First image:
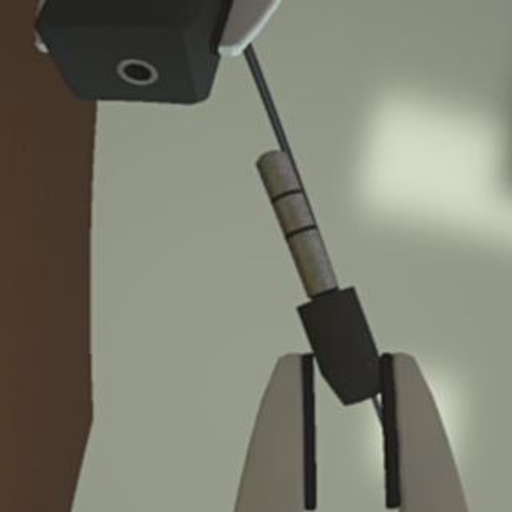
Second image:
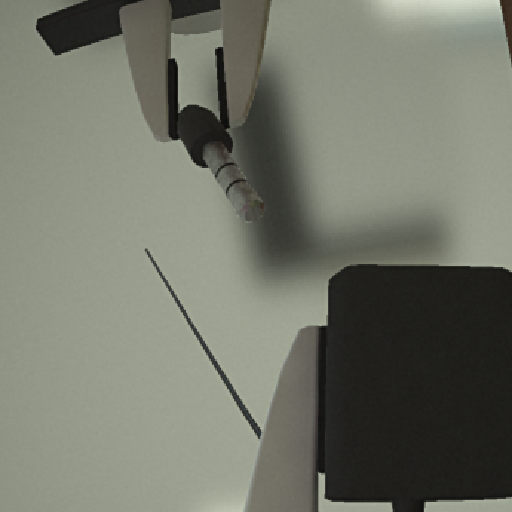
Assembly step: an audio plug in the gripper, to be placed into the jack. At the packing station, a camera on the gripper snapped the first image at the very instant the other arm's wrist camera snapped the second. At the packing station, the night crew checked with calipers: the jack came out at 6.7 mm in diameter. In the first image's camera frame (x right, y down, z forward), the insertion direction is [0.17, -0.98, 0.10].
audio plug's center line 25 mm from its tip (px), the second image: (218, 158)
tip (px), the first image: (268, 155)
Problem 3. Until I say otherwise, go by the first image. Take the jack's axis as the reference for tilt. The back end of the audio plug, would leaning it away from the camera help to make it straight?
No
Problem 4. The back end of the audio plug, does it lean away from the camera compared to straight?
Yes
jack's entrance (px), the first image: (137, 72)
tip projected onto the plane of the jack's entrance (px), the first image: (285, 77)
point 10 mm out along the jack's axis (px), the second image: (402, 257)
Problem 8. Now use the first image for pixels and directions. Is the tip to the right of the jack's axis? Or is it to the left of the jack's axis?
right
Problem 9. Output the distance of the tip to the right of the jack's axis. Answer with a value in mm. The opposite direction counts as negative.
31.1
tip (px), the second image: (253, 214)
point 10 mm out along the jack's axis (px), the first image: (124, 107)
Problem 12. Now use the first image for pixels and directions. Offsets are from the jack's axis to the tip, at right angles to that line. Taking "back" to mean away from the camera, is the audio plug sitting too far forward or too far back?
too far forward
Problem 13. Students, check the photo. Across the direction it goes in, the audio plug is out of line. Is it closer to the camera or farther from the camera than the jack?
Closer
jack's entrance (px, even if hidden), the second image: (404, 299)
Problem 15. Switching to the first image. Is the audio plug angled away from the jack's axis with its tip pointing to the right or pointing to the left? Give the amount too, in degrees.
left, 32.2 degrees
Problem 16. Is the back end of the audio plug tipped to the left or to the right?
right
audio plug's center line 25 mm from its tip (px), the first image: (315, 272)
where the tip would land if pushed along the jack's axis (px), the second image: (245, 295)
